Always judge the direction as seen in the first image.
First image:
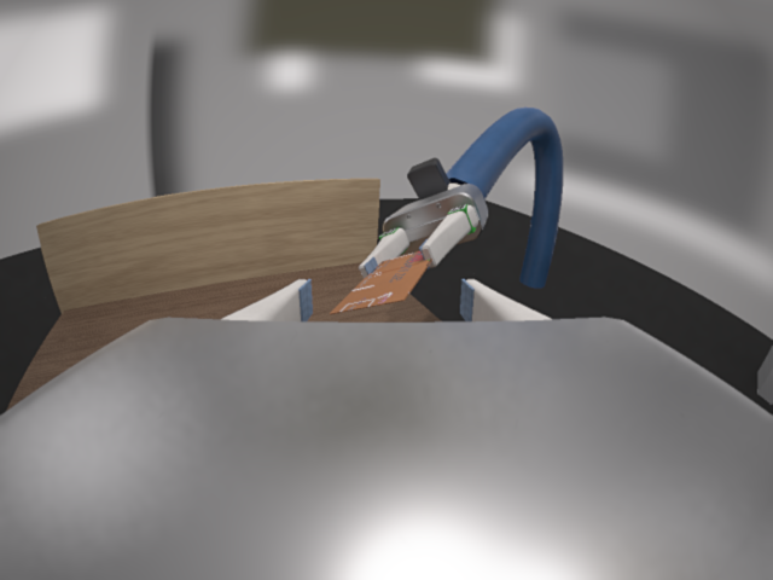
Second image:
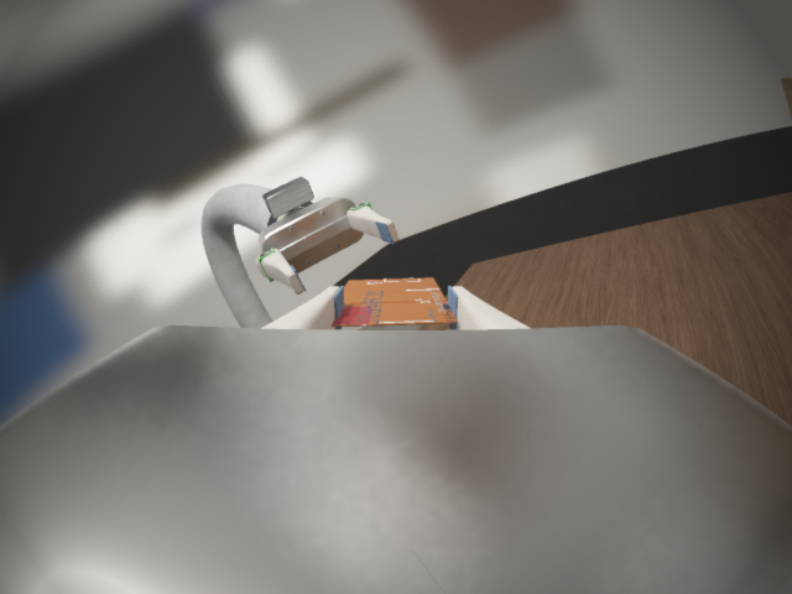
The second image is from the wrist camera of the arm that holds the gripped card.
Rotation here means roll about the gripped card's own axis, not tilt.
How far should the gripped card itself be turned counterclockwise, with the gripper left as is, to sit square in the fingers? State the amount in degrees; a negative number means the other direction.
2

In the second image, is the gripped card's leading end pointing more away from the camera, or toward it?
Away

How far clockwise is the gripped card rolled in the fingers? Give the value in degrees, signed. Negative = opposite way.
2
